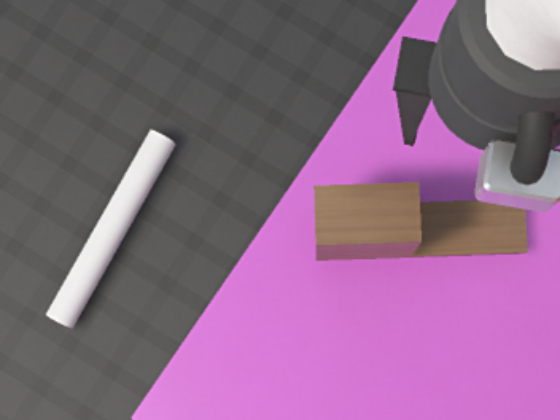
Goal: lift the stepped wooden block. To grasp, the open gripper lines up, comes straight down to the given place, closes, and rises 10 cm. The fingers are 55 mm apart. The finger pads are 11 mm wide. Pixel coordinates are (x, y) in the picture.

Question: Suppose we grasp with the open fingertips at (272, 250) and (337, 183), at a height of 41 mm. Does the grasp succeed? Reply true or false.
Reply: false
